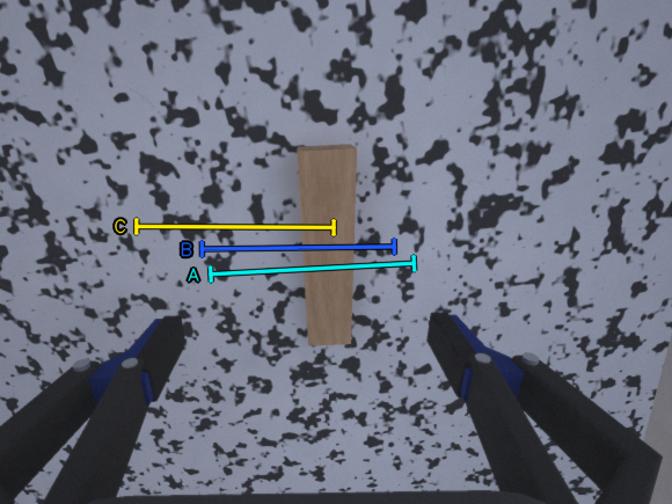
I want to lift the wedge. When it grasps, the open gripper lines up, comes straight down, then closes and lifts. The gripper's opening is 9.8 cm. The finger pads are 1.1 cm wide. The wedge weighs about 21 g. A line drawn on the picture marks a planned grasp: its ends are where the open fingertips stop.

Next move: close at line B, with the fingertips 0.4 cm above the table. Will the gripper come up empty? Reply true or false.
false
